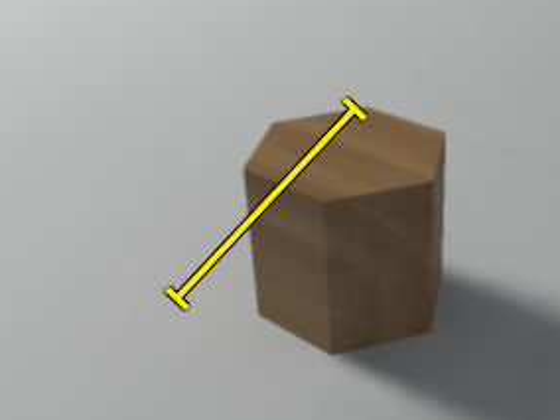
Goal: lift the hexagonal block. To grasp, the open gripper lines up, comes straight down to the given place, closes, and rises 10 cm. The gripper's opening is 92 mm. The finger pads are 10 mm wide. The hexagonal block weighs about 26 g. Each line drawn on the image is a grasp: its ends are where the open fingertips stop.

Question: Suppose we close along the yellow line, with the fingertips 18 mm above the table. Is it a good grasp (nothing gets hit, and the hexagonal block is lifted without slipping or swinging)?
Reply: No
